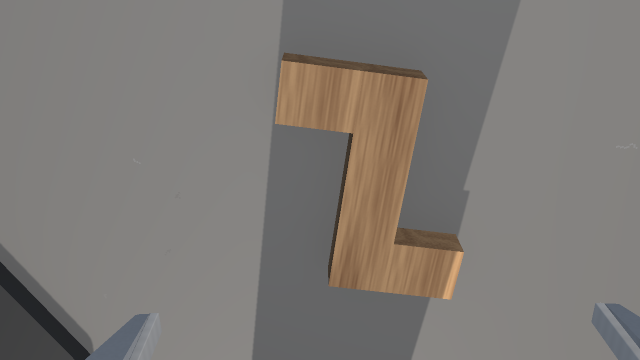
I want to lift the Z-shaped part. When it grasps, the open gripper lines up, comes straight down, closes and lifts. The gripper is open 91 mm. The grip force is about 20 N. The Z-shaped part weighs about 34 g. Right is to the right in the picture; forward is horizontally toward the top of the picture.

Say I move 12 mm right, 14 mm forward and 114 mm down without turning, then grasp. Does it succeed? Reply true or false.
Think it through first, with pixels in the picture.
Open fingertips: (263, 108) and (496, 102)
Their height above the table: 6 mm
Way in: clear.
The fingers overlap it by 10 mm from their tips.
Width at the pads: 56 mm
Once gripped, the pads press on it about 15° from head-on.
Weight: about 34 g
Center of mass: (372, 183), 34 mm horizontally from the middle of where it's gripped
The pads can hold that.
Answer: true

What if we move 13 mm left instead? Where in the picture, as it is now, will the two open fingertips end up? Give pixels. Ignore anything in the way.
(98, 321) and (530, 311)

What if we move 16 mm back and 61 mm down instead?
(215, 242) and (497, 235)

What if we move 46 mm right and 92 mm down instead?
(352, 162) and (603, 156)

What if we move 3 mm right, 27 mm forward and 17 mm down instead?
(178, 171) and (592, 160)
